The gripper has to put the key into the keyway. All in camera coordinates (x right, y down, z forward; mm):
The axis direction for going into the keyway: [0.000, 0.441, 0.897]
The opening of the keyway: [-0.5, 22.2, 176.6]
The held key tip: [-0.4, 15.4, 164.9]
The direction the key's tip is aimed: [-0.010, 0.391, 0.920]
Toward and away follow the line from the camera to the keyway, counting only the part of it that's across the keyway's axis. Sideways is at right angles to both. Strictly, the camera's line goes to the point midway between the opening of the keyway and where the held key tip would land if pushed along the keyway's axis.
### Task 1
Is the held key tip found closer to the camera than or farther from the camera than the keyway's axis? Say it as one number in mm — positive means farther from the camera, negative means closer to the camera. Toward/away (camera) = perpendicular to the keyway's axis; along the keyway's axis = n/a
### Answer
0.9
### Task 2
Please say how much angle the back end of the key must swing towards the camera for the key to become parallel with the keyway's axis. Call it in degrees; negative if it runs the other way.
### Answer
-3
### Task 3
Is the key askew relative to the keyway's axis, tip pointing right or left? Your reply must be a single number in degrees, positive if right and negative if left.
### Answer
-1
